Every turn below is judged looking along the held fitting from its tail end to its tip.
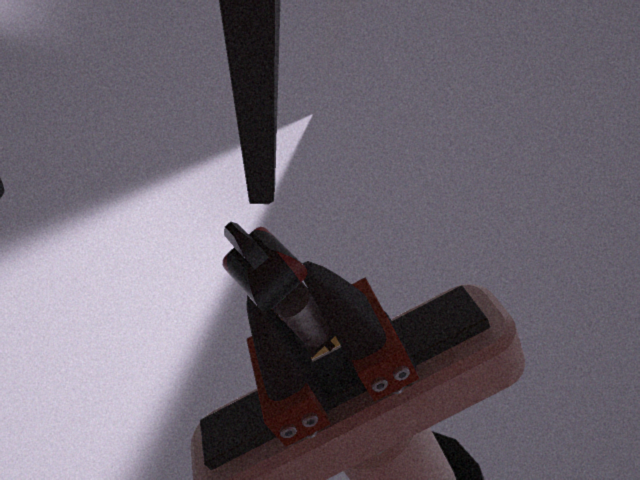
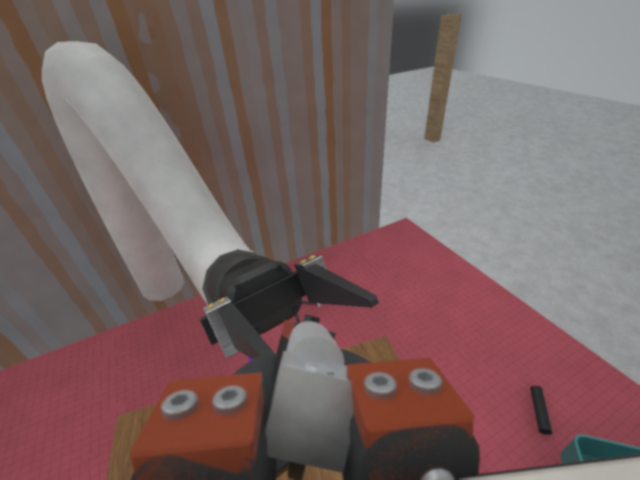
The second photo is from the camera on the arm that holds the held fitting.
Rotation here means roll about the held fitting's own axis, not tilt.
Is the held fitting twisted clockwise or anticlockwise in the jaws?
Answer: Clockwise
